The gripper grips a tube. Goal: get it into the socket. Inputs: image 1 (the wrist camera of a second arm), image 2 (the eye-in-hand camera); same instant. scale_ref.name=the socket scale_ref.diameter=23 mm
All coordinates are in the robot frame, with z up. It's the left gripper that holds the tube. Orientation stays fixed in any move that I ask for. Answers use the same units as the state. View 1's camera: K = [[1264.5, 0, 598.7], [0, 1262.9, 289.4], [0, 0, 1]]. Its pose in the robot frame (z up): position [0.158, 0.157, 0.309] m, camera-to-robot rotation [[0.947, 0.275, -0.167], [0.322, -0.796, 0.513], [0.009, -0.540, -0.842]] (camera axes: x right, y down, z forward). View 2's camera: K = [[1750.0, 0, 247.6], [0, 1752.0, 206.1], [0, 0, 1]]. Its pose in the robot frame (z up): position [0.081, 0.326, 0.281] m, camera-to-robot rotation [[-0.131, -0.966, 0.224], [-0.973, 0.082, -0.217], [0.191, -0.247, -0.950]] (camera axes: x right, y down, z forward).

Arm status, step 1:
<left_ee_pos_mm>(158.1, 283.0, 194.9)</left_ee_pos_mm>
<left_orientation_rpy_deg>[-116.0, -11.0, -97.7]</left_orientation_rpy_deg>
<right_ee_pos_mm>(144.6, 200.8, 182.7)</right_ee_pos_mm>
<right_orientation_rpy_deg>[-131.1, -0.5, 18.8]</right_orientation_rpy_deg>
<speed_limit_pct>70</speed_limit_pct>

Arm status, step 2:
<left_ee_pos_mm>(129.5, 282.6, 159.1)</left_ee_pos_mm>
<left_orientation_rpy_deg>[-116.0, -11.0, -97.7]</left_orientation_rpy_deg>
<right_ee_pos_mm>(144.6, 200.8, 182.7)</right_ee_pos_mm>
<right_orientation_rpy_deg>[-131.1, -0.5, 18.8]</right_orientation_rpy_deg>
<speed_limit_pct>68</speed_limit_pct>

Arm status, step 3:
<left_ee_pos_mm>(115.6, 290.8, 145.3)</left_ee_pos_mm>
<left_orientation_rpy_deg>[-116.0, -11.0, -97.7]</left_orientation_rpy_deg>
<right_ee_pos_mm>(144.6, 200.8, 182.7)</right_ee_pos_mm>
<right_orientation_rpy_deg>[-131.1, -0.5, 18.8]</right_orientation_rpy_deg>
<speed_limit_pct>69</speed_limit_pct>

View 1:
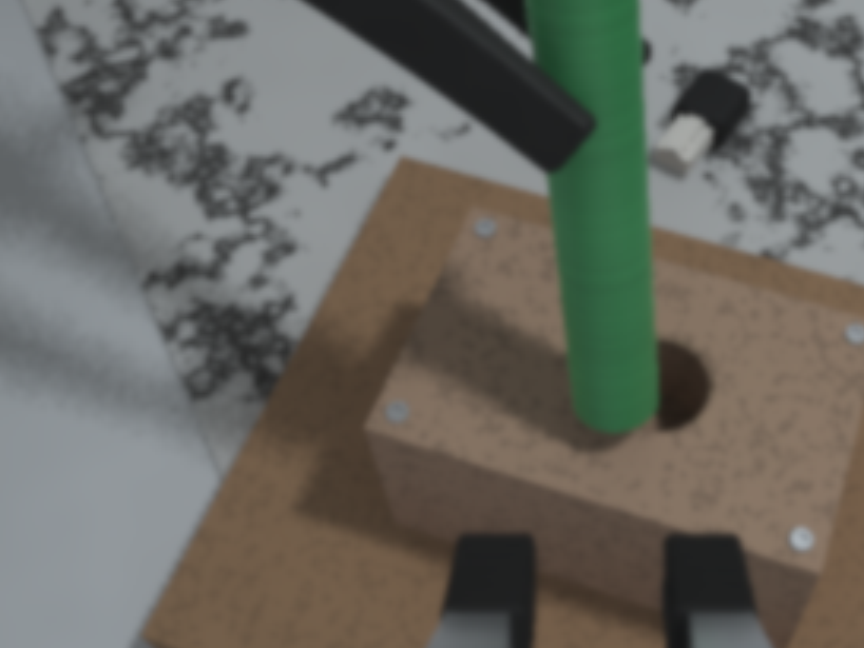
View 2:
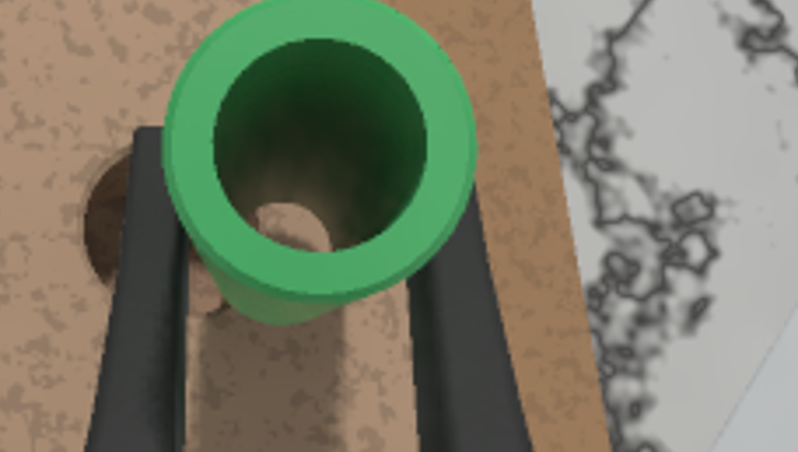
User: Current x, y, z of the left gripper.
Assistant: (115.6, 290.8, 145.3)
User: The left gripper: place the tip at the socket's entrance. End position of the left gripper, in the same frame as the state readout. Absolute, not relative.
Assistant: (121.7, 302.3, 136.5)
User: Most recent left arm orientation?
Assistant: [-116.0, -11.0, -97.7]
